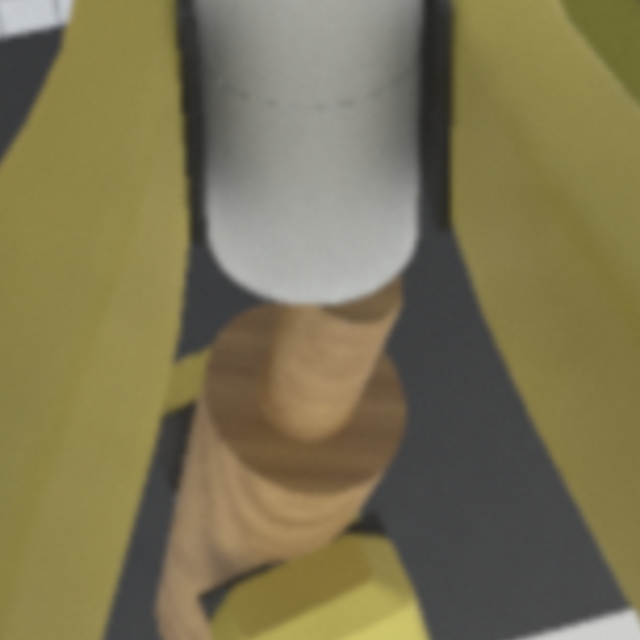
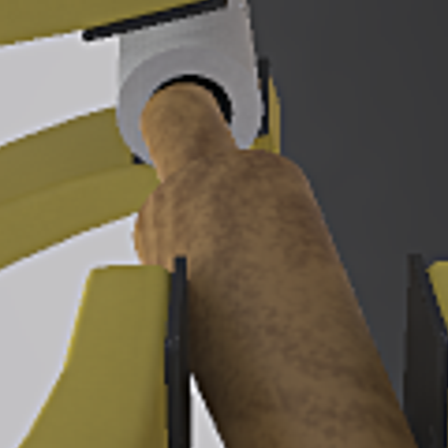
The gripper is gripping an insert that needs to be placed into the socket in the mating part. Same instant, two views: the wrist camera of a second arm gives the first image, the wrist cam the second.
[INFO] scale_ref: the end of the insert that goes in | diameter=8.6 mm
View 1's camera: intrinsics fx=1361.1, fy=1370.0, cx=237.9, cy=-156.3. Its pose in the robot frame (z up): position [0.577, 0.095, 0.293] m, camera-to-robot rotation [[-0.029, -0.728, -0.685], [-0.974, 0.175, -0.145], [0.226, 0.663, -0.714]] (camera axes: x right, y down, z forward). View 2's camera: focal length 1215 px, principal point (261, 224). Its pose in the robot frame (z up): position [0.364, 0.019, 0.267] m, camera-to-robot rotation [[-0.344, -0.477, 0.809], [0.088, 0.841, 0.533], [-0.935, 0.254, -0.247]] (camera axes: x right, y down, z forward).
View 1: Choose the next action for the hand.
Swing the insert's tail end 13.9° right and 10.0° closer to the camera, pivoting on its leading end. Shift the insert 3.1 mm left. Then slide it straight in.
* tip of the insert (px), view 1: (351, 278)
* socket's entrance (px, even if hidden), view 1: (312, 226)
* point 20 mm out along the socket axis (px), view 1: (315, 407)
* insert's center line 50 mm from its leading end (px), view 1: (232, 569)
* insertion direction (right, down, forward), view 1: [-0.04, -0.89, -0.45]
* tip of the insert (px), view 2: (177, 114)
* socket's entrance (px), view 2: (189, 112)
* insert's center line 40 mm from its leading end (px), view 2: (304, 407)
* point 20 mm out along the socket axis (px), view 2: (195, 214)
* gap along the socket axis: 5.2 mm
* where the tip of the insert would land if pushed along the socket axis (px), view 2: (177, 90)
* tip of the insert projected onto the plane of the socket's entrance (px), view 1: (351, 228)
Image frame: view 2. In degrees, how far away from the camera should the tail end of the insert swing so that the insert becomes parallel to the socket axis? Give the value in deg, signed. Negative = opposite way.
-10.1
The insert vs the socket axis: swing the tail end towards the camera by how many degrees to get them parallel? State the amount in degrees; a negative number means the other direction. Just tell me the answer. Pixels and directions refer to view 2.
+10.1
